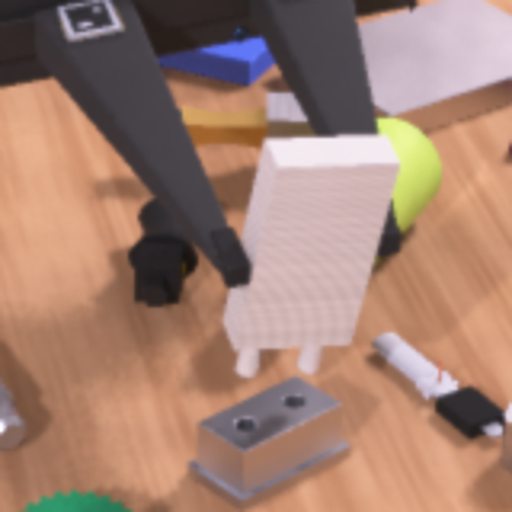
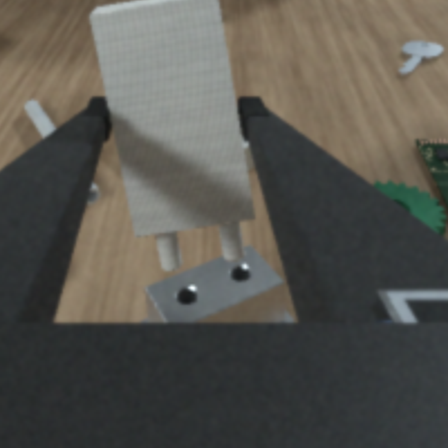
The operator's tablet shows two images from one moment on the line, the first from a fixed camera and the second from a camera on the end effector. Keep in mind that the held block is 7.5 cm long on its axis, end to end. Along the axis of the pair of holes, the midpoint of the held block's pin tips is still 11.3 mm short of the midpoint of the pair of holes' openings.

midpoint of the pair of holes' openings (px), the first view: (270, 412)
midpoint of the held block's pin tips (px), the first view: (276, 369)
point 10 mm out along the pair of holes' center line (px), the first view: (271, 381)
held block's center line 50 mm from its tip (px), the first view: (313, 228)
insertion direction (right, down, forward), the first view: [0.04, 0.82, 0.57]
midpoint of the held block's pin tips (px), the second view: (203, 261)
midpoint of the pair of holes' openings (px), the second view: (214, 283)
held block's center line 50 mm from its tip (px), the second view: (171, 92)
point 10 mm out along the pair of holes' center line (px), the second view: (212, 256)
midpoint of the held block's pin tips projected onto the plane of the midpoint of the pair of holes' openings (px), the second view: (205, 293)
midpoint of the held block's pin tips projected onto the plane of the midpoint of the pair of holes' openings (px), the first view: (275, 404)
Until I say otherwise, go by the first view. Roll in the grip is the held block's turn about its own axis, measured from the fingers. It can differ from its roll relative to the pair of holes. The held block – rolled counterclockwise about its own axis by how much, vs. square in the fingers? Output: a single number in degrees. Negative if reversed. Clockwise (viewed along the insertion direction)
-2
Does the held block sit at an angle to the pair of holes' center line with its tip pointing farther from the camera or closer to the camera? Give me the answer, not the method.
farther
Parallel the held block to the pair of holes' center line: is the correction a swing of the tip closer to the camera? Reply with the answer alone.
yes
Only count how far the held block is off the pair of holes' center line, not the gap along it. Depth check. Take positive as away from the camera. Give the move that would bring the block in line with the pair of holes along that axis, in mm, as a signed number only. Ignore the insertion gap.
-4.1
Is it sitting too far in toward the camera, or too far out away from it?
Too far out away from it
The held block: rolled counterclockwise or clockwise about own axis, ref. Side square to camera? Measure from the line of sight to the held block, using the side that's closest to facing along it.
counterclockwise
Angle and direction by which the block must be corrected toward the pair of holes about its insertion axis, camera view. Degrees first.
26° counterclockwise
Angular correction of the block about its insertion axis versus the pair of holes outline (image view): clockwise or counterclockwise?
counterclockwise
